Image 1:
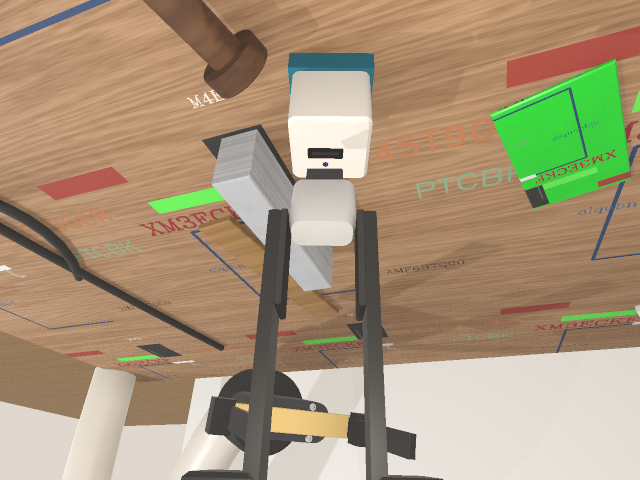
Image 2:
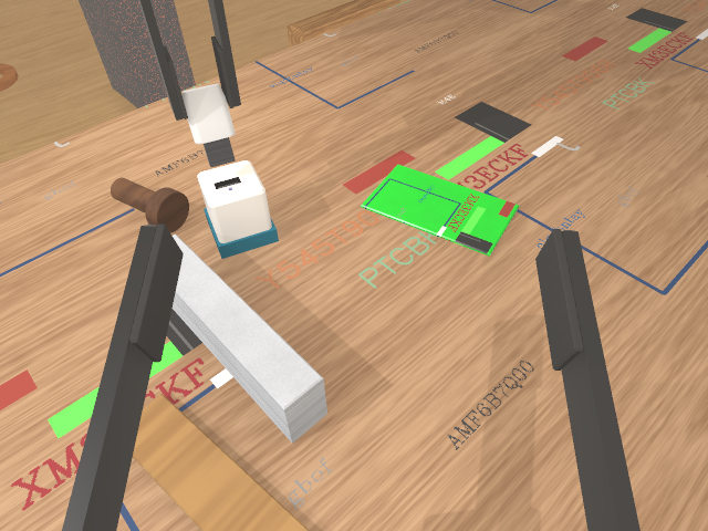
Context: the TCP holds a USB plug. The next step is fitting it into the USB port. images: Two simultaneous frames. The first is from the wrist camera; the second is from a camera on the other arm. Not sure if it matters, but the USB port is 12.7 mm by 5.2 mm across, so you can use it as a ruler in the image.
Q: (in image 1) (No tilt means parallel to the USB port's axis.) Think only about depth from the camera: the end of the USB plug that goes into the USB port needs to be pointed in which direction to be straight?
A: Toward the camera

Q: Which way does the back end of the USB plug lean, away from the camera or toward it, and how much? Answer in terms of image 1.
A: Toward the camera, 21 degrees.

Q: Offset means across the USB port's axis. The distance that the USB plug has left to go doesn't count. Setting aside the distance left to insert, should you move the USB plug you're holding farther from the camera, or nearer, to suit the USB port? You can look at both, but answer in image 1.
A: Farther
